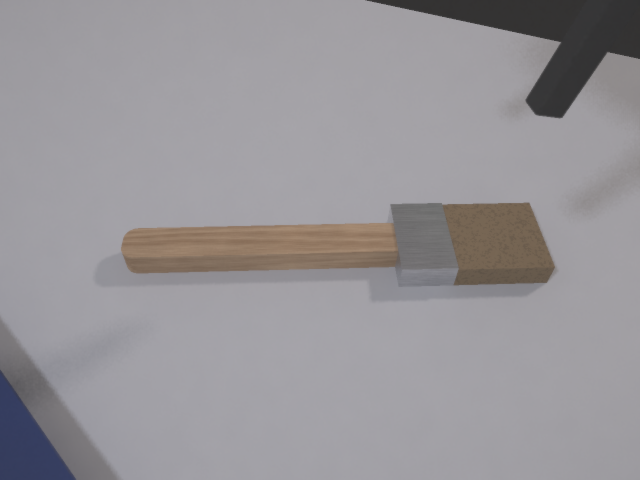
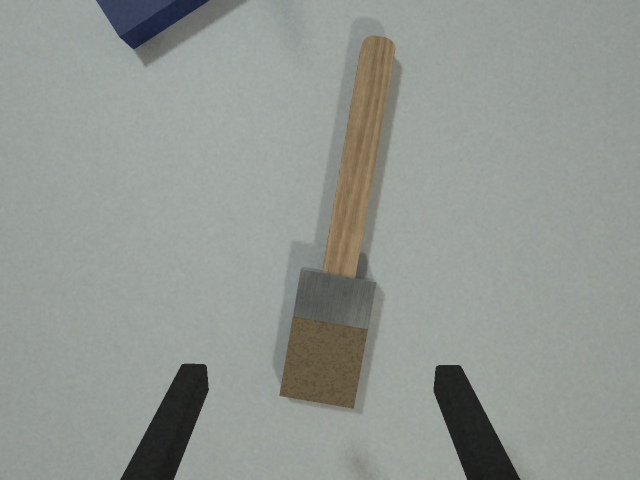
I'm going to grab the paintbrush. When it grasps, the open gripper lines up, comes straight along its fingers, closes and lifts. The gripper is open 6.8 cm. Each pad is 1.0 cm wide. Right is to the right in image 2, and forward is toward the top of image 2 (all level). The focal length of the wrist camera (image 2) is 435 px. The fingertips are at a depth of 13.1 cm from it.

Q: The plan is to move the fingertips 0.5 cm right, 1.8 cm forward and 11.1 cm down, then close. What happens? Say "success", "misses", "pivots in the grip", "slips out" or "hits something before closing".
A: success

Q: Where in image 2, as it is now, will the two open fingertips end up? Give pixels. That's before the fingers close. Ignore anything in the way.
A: [268, 273] and [391, 273]

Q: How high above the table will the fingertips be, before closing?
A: 0.7 cm
